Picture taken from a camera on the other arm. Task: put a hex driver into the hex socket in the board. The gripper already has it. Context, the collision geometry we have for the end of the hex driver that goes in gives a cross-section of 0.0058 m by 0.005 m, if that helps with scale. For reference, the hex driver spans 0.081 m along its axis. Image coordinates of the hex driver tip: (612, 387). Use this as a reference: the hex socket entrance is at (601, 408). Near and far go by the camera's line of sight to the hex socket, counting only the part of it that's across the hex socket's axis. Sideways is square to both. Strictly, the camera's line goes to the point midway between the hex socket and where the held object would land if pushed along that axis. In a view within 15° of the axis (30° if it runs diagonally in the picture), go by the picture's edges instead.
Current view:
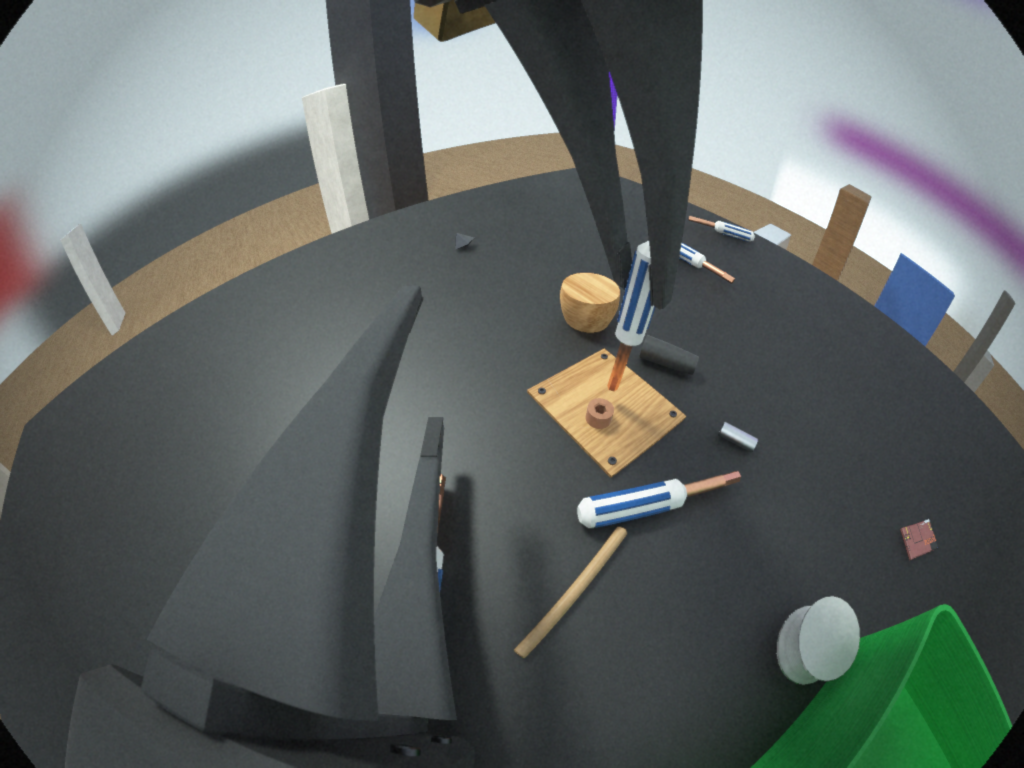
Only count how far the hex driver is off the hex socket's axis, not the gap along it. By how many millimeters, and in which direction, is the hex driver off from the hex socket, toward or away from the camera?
14.0 mm away from the camera
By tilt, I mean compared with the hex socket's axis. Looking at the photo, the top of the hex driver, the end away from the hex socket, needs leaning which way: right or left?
left
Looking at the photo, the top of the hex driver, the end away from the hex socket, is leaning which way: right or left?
right
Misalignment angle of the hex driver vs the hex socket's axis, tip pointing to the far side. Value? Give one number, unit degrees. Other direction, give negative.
1
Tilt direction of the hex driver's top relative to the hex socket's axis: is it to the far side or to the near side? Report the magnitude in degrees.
1° to the near side
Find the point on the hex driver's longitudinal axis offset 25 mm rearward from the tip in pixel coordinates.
(624, 352)
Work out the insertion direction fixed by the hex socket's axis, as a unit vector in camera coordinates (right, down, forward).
[0.02, 0.69, 0.73]
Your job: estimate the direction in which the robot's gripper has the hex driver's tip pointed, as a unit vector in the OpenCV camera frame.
[-0.03, 0.67, 0.74]
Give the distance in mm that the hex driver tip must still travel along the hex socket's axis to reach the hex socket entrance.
1.6 mm
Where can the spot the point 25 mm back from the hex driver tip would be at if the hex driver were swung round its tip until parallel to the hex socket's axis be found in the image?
(621, 351)
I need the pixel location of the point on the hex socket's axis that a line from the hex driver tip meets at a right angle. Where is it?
(601, 406)
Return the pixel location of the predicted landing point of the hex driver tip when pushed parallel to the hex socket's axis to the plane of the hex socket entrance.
(611, 390)
